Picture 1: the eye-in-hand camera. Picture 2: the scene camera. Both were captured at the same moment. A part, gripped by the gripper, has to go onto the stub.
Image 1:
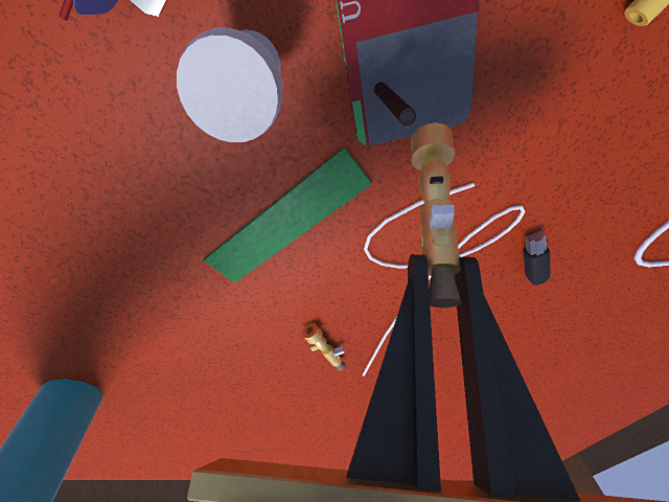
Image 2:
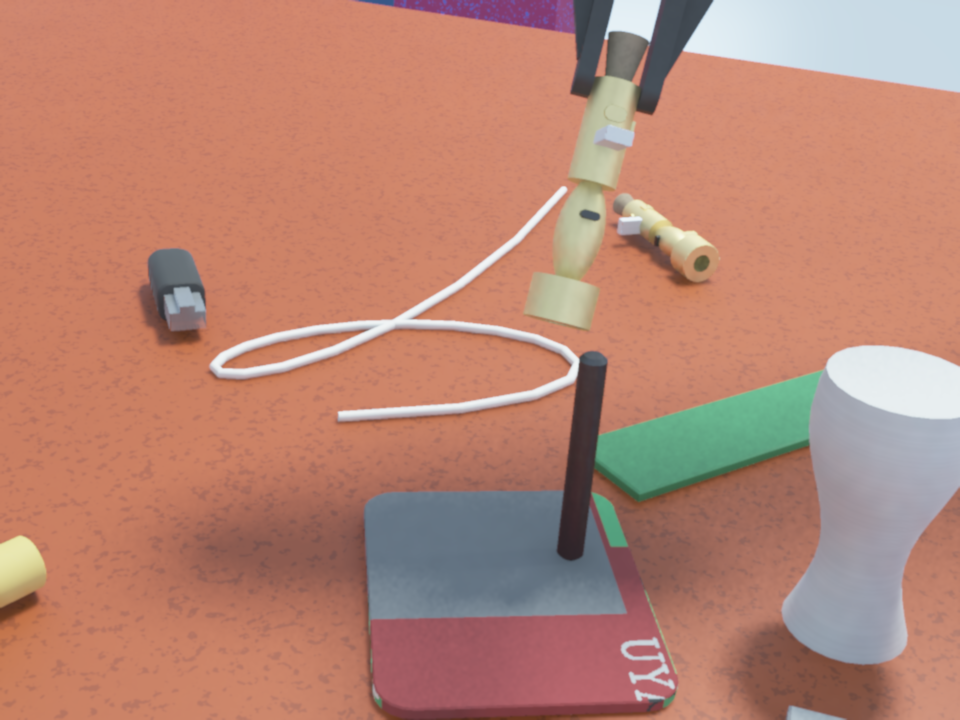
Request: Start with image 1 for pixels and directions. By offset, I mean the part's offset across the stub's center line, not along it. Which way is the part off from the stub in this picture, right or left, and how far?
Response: Right, 9.2 mm

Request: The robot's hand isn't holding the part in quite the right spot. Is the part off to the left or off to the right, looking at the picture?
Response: It's off to the right.

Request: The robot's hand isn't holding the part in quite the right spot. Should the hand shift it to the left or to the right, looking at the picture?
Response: It should shift it to the left.

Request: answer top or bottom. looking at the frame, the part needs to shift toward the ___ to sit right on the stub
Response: top

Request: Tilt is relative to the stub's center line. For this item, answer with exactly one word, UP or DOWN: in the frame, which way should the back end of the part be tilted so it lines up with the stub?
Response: UP

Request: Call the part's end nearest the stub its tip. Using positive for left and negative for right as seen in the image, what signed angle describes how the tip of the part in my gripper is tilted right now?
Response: -9°

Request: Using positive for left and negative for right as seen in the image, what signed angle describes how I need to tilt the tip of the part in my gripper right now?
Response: 9°
